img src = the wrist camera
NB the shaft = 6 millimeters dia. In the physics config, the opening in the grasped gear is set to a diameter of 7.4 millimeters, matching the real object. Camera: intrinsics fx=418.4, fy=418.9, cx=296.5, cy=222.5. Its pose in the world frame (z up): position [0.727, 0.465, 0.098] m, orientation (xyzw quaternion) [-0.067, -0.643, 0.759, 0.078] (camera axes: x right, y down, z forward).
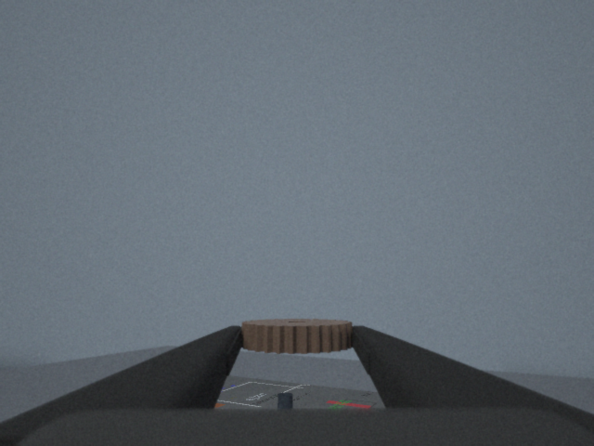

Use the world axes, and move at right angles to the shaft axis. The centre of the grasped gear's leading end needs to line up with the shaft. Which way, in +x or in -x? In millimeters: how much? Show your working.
Move right ≈ -4.6 mm, along [-0.98, 0.19, 0.00]
Move away from the camera ≈ 2.4 mm, along [-0.19, -0.98, 0.00]
x: -4.6 × -0.98 + 2.4 × -0.19 = 4.1 mm
Answer: +x, 4.1 mm
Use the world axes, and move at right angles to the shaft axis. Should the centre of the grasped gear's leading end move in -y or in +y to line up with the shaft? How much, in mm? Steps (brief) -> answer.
Move right ≈ -4.6 mm, along [-0.98, 0.19, 0.00]
Move away from the camera ≈ 2.4 mm, along [-0.19, -0.98, 0.00]
y: -4.6 × 0.19 + 2.4 × -0.98 = -3.2 mm
Answer: -y, 3.2 mm
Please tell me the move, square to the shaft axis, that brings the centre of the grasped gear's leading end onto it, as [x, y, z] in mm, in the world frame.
[4.0, -3.2, 0.0]
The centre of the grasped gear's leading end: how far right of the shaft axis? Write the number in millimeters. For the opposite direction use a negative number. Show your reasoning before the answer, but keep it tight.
Leading end at (297, 346), shaft at (285, 394)
Gap along the axis ≈ 18.6 mm
Pushed straight on, it lands at (297, 395)
Its miss has a component of 11.7 px right
Scale that way ≈ 2.56 px/mm
Offset = 11.7 / 2.56 = 4.6 mm
Answer: 4.6
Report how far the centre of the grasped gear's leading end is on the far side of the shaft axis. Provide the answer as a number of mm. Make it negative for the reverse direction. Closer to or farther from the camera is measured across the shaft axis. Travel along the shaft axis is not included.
-2.4
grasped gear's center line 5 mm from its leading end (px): (297, 333)
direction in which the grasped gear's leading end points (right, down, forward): [0.00, 0.99, -0.16]
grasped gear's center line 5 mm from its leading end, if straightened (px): (297, 333)
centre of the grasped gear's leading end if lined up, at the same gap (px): (285, 345)
